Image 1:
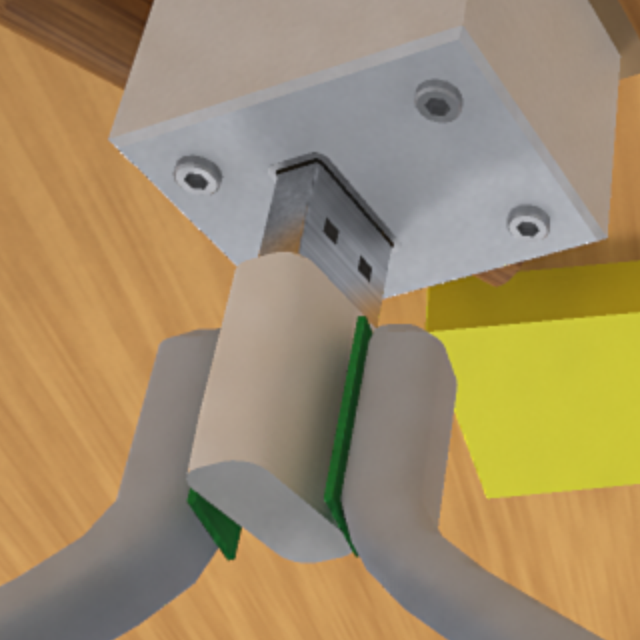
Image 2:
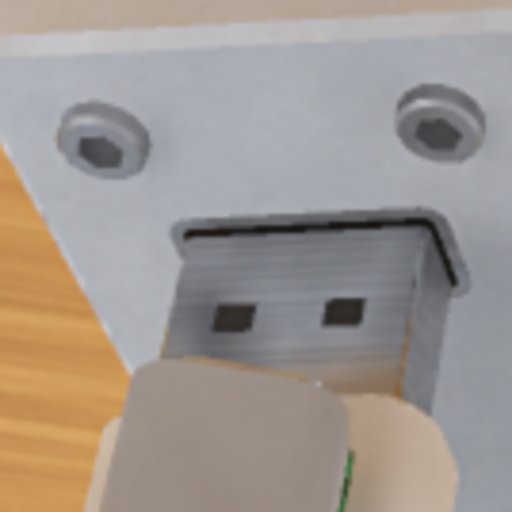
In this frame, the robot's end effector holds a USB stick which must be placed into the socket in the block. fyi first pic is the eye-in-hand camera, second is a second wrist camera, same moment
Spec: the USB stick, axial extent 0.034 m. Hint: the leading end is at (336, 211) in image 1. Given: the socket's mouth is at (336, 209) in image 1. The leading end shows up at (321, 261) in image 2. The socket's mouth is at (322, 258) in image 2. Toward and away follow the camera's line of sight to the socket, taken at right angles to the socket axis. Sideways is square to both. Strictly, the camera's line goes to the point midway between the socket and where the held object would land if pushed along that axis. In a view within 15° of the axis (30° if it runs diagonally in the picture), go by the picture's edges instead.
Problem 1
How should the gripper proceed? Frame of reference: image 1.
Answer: It's lined up and straight, so slide it straight in.
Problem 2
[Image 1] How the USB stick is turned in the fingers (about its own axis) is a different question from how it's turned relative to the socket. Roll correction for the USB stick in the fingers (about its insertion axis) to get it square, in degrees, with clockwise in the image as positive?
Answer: 18.6°
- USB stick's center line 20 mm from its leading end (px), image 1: (301, 379)
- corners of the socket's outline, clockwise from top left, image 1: (272, 170), (319, 156), (396, 246), (352, 258)
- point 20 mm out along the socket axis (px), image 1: (301, 378)
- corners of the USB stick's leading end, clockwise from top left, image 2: (185, 234), (428, 222), (454, 286), (217, 298)
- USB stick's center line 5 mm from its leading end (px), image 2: (306, 336)
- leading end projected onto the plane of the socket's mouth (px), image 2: (322, 258)
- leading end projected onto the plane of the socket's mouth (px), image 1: (336, 209)
